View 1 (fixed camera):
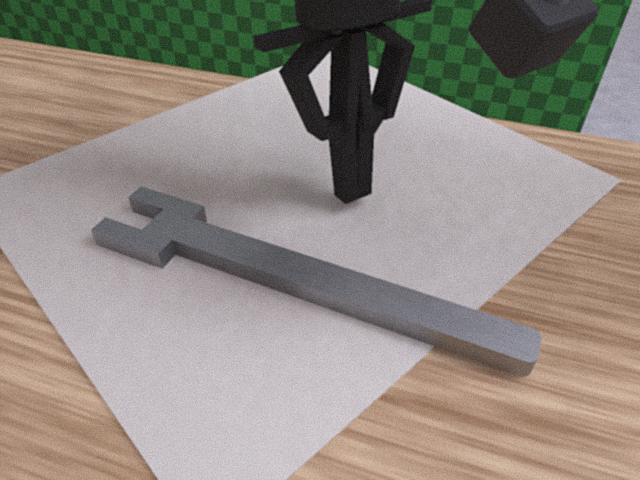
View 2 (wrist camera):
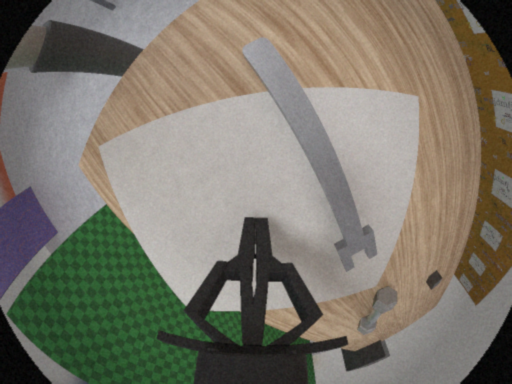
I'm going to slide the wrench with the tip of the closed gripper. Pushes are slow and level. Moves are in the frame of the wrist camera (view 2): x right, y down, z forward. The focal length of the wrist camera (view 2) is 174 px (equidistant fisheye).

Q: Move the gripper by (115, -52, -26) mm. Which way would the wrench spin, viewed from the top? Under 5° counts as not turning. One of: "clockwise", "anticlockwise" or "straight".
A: clockwise

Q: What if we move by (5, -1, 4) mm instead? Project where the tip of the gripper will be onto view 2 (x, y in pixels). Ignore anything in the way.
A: (261, 221)

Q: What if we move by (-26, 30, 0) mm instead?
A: (227, 255)

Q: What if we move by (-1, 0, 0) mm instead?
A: (255, 223)
